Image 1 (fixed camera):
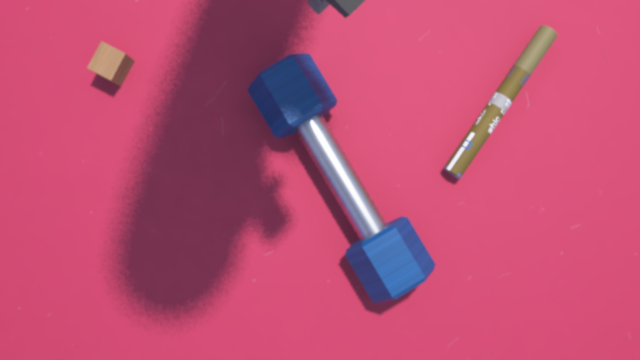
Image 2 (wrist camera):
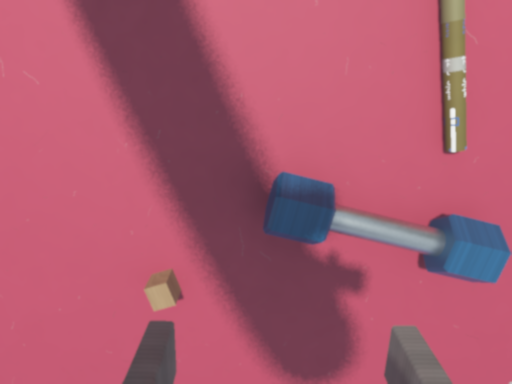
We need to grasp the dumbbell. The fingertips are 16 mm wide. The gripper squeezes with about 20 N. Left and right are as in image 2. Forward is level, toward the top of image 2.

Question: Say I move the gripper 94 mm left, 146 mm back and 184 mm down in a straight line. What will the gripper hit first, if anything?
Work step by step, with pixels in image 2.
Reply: Path of the gripper's tip: [281, 349] to [159, 338]
Height above the table: 223 mm to 38 mm
Nothing is in the way.
Answer: Nothing
